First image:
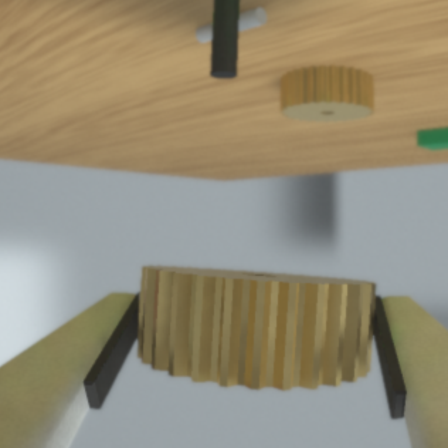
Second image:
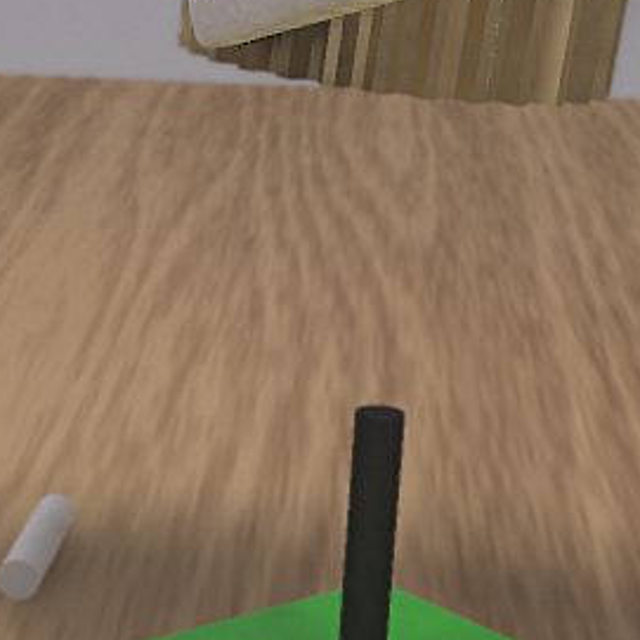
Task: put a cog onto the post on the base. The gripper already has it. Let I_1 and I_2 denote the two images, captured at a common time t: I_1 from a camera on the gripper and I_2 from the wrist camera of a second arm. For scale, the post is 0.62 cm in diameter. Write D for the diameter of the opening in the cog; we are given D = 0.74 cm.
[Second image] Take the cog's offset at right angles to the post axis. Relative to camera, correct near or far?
Far
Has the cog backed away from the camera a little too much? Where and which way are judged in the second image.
No
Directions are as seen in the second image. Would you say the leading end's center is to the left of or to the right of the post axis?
left
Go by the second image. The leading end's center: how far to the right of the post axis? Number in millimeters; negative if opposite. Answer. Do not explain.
-1.8
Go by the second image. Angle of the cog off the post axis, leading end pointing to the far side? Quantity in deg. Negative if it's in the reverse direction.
-1
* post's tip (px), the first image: (223, 75)
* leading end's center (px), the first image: (259, 275)
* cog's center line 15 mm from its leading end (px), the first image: (254, 345)
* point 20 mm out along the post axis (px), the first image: (221, 163)
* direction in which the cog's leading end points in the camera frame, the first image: [0.06, -0.99, 0.14]
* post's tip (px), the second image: (380, 412)
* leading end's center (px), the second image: (390, 66)
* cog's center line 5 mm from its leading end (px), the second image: (397, 22)
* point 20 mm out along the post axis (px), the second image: (392, 255)
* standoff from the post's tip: 44.1 mm
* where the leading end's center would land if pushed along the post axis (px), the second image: (363, 434)
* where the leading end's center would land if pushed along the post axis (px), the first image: (260, 69)
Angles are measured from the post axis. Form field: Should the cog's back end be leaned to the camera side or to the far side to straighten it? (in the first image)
The back end should be leaned 3° to the far side.
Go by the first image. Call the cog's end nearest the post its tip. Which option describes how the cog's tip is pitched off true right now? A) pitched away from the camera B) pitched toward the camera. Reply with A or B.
A
